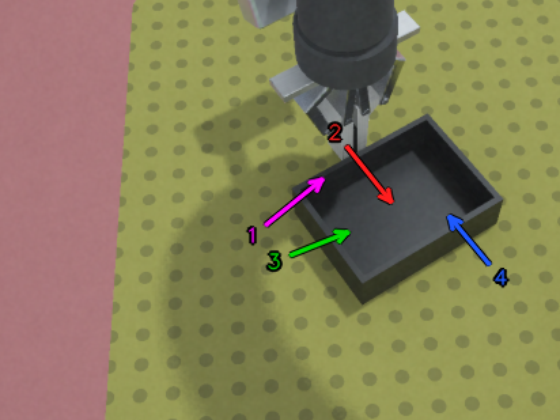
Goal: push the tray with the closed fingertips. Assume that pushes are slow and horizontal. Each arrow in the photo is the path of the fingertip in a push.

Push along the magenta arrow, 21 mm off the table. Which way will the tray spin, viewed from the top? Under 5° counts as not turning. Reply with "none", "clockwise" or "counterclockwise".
clockwise
